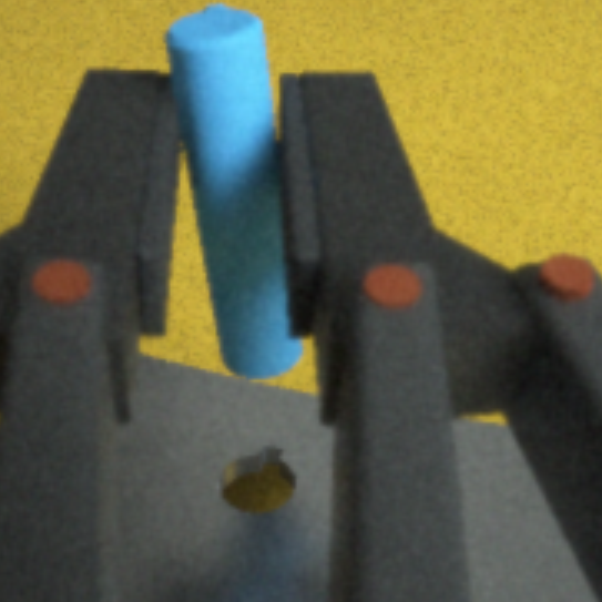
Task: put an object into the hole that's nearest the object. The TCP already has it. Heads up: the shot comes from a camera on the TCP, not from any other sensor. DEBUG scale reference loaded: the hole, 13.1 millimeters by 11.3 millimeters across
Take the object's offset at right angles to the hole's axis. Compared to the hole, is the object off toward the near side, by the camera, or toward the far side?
Toward the far side, 6.7 mm.
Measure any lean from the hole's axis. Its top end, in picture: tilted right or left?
left
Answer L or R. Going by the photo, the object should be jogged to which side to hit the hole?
L
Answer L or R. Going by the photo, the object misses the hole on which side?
R
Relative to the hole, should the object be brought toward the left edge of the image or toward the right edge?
It should be brought toward the left edge.
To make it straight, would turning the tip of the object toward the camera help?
No
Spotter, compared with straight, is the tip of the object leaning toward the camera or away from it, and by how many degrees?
Toward the camera, 4°
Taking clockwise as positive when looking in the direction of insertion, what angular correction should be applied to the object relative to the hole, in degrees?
20°
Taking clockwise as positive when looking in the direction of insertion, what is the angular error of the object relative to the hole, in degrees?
-20°
